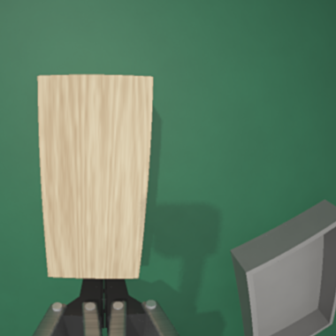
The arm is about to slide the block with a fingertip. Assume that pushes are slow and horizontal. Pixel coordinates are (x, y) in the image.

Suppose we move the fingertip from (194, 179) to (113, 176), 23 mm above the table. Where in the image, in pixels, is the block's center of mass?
(94, 174)

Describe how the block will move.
It slides along with almost no turn.
